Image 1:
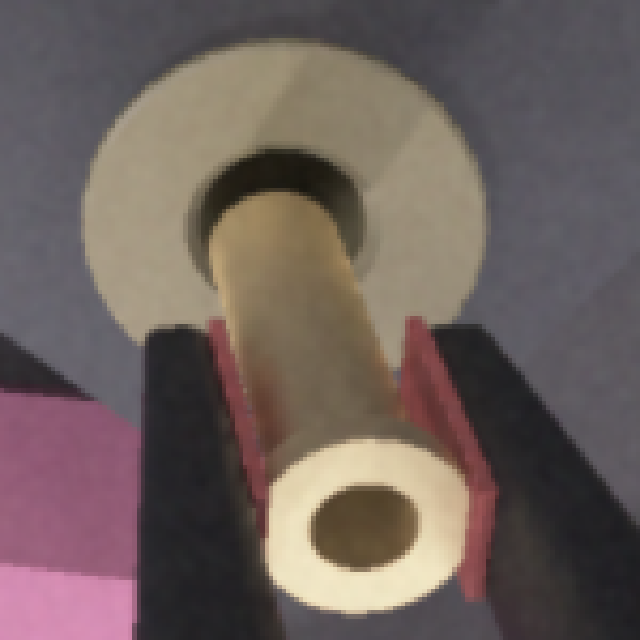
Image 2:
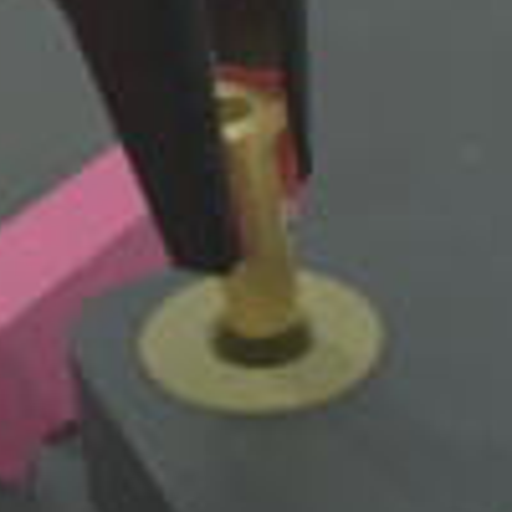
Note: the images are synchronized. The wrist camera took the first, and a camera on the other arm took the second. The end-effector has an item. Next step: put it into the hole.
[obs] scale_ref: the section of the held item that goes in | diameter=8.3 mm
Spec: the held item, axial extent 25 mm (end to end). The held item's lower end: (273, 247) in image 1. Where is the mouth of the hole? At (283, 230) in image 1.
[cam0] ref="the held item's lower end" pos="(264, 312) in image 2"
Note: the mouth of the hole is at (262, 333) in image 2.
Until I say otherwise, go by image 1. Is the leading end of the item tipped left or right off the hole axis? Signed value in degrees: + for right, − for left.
-4.6
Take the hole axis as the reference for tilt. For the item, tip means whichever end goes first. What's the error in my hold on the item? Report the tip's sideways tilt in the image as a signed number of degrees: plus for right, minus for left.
-4.6°
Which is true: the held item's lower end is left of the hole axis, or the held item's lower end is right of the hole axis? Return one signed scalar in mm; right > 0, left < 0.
-0.8
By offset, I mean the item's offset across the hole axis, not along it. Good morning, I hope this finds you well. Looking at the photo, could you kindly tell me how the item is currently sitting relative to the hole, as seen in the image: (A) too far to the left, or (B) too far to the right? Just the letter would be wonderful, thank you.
A
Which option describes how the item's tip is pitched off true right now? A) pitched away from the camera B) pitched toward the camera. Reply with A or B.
B
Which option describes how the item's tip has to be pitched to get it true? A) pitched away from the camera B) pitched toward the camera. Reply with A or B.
A
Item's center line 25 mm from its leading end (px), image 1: (362, 522)
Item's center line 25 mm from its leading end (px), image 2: (224, 114)
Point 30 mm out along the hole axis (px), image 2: (248, 85)
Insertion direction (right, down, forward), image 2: [-0.01, 0.85, 0.53]
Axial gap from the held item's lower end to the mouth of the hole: 2.3 mm
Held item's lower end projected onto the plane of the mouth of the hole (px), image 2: (265, 329)
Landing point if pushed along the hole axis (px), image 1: (270, 229)
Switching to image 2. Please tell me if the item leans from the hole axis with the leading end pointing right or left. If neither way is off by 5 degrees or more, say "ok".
Right
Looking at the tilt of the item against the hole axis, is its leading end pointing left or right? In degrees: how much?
Right, 6.6 degrees
